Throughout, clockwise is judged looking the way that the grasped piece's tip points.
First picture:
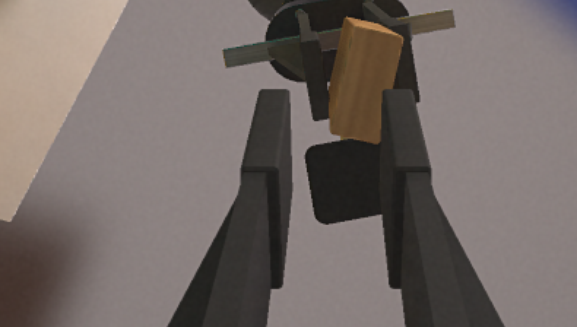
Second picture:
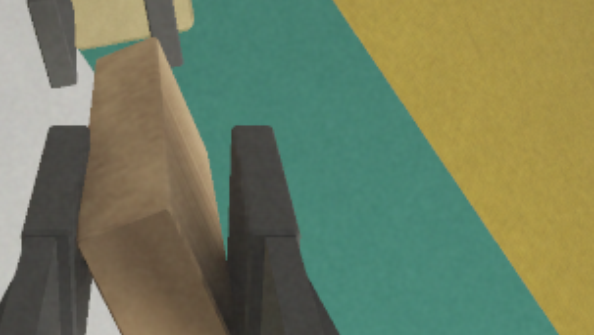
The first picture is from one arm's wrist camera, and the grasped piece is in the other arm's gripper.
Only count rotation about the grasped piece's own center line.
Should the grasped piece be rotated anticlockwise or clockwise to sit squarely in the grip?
clockwise
